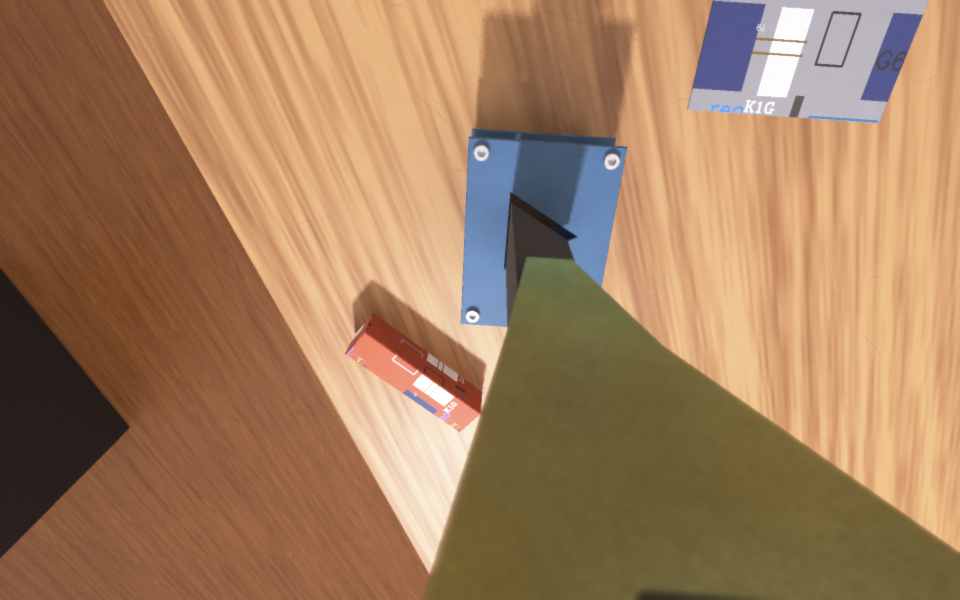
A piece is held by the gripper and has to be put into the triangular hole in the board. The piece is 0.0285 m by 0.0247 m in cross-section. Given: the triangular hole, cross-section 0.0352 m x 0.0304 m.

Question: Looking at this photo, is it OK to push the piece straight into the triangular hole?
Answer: Yes. It's lined up and straight, so slide it straight in.
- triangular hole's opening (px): (530, 233)
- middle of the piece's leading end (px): (528, 237)
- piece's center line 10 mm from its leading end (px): (529, 246)
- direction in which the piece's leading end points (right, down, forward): [0.04, -0.45, 0.89]
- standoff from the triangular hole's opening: 5.2 mm
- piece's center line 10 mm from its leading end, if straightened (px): (529, 245)
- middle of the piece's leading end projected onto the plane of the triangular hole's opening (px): (527, 233)
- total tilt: 0 degrees
